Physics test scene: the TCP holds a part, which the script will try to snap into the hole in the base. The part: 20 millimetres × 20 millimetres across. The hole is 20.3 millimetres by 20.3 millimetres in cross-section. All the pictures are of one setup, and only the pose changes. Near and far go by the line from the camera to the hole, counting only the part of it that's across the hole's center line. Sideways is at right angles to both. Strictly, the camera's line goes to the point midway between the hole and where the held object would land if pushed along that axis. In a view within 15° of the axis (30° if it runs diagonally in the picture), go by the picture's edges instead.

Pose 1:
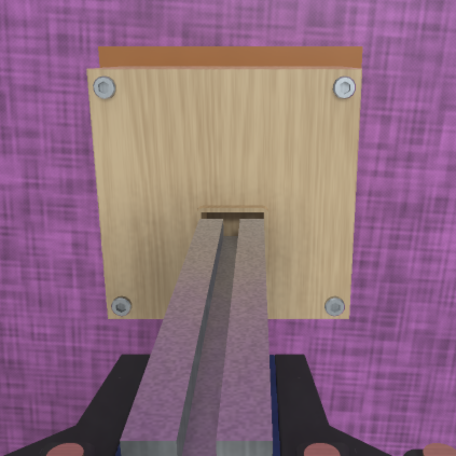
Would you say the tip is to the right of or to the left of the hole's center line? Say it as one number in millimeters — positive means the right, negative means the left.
0.0
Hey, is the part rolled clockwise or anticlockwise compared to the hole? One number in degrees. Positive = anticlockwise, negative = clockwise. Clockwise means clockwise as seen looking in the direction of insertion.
0
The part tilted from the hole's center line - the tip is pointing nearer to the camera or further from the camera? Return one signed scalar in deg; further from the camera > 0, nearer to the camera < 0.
0
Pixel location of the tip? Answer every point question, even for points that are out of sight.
x=232, y=249
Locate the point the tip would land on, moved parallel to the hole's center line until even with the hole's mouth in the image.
x=233, y=242
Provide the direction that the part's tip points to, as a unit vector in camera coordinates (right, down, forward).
[0.00, -0.30, 0.96]

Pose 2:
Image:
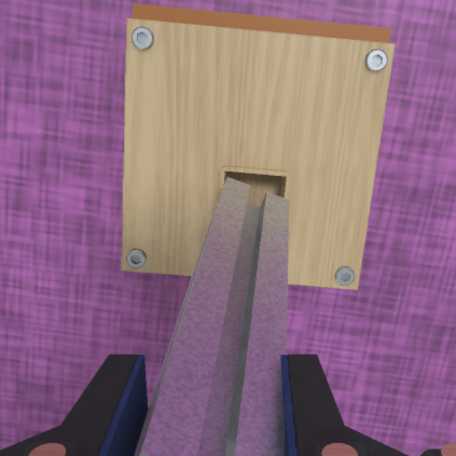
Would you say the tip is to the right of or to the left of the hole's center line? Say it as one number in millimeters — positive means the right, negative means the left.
-1.7
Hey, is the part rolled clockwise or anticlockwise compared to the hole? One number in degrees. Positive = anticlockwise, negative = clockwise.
-16
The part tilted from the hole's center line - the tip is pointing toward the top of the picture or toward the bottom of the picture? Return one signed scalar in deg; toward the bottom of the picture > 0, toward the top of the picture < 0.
-8
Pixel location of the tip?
x=246, y=216
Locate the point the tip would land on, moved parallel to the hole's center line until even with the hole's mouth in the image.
x=247, y=204
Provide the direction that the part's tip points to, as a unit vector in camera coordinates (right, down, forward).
[0.06, -0.43, 0.90]

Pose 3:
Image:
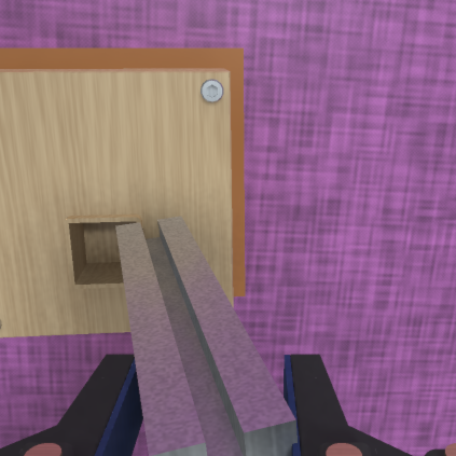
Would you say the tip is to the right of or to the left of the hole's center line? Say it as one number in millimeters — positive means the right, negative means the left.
13.7
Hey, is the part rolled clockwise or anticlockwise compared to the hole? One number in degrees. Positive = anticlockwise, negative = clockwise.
5
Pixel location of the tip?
x=153, y=251
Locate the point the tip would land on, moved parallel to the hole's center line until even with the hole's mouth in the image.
x=154, y=249
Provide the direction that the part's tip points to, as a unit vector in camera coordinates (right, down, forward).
[-0.27, -0.29, 0.92]

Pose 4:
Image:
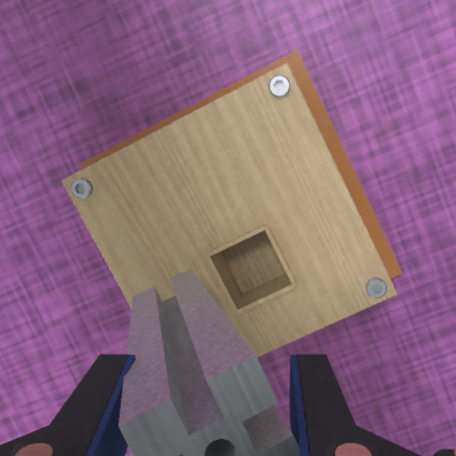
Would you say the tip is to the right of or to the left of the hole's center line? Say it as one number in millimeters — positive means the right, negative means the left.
-16.0
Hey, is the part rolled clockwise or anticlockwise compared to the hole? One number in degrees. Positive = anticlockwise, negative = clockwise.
-2
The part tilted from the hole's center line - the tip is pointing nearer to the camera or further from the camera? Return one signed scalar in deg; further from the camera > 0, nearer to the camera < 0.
13
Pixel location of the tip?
x=175, y=310
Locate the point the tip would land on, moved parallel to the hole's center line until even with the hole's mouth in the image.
x=181, y=300
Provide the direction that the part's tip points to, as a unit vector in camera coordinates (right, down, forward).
[-0.20, -0.05, 0.98]
